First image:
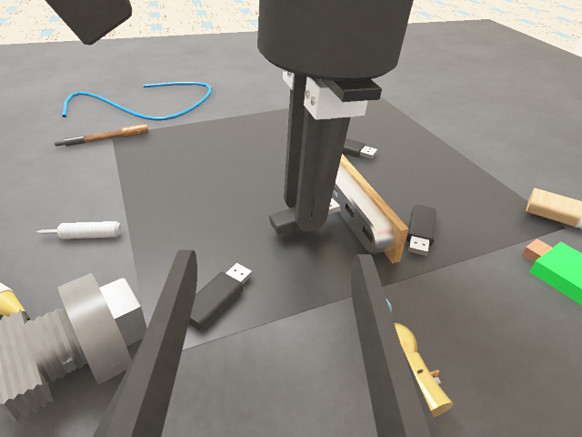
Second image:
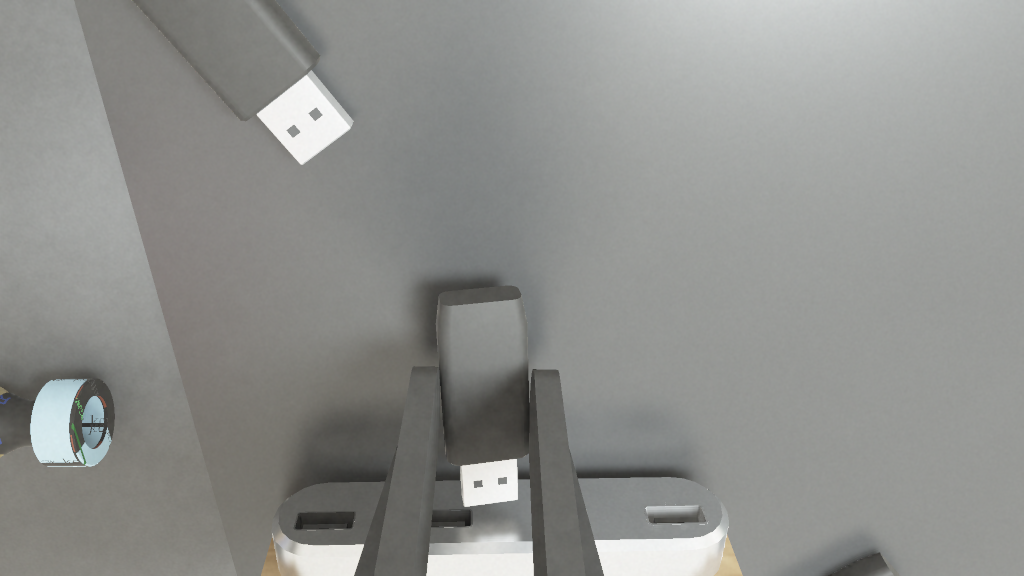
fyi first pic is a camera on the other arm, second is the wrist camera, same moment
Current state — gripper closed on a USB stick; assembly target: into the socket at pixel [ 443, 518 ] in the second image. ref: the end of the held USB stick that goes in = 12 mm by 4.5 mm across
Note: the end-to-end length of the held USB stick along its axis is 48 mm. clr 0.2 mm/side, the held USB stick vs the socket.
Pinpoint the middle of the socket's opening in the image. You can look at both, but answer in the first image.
(349, 210)
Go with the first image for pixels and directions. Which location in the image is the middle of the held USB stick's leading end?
(336, 204)
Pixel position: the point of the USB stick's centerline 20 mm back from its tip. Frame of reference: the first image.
(311, 212)
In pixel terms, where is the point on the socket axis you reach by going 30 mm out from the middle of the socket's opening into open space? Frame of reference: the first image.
(309, 219)
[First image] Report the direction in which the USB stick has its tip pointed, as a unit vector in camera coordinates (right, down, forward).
[0.92, -0.30, 0.24]
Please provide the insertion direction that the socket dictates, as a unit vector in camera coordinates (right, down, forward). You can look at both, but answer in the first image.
[0.94, -0.19, 0.28]
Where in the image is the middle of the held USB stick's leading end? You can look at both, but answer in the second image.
(489, 497)
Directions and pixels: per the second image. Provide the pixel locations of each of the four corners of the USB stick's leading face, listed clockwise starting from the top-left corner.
(461, 495), (514, 488), (518, 500), (464, 507)
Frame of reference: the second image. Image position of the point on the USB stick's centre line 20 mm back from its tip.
(486, 419)
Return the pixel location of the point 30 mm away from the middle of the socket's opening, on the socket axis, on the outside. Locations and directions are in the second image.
(439, 409)
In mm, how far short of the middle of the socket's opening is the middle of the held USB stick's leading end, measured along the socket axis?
5.2 mm
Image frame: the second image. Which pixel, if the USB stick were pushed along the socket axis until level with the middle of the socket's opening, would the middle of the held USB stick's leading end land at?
(489, 515)
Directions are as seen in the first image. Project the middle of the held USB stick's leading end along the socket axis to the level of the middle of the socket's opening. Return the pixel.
(343, 203)
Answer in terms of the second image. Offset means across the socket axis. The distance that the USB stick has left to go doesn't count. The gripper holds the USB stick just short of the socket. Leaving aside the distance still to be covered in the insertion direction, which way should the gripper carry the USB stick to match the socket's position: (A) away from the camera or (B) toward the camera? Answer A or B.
B
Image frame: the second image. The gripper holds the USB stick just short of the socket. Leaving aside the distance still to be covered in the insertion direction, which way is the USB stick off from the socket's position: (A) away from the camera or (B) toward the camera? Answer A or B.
A
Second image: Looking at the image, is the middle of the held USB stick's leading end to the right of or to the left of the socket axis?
Right
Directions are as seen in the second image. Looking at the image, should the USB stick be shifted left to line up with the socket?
Yes
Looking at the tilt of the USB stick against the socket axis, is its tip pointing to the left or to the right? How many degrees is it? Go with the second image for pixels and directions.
2.2° right
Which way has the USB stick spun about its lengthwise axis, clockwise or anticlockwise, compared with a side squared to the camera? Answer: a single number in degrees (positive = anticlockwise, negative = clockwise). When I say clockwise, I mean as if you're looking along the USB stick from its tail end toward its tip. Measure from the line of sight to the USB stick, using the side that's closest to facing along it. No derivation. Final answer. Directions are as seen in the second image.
7.0
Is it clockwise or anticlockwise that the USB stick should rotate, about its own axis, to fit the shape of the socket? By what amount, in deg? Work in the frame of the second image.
7.7° clockwise
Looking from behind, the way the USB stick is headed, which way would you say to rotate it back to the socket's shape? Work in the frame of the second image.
Clockwise.
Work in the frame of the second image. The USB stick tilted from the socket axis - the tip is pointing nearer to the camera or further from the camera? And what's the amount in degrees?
6.1° nearer
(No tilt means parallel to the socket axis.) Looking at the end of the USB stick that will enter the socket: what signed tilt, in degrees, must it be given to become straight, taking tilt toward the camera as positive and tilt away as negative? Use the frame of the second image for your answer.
-6.1°
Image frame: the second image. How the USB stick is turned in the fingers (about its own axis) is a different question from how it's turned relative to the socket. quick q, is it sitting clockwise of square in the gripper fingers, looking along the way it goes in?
no
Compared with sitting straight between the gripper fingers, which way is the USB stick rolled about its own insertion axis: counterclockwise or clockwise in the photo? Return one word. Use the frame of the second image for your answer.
counterclockwise
